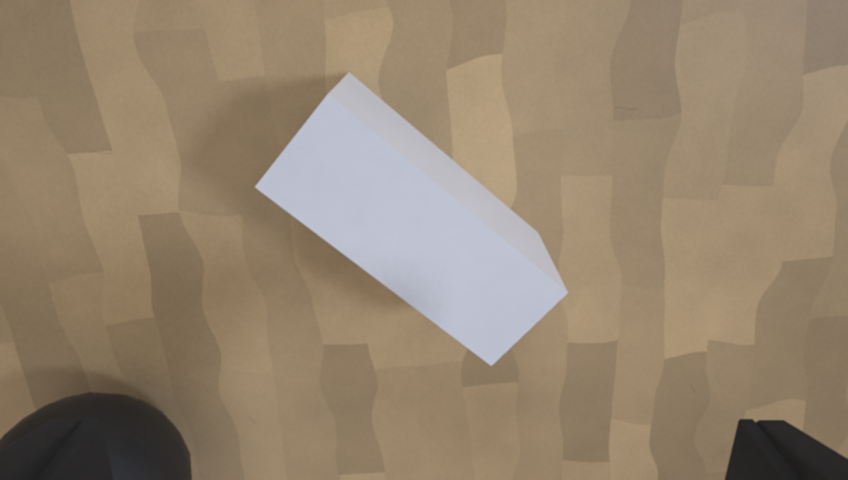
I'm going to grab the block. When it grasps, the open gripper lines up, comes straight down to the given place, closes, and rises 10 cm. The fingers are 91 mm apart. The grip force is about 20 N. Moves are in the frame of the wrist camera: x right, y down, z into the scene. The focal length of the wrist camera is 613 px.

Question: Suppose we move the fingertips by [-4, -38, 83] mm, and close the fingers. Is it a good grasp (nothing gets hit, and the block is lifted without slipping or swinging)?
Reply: Yes.

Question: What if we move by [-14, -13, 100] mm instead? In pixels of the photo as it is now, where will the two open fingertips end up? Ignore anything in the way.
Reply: [229, 299] and [524, 300]

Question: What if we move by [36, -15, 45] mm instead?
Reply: [378, 313] and [791, 315]

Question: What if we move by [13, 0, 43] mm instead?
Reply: [271, 382] and [691, 383]

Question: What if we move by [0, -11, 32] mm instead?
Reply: [191, 339] and [649, 340]

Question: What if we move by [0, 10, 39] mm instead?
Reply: [203, 437] and [637, 438]

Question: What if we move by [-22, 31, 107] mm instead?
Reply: [212, 433] and [496, 433]
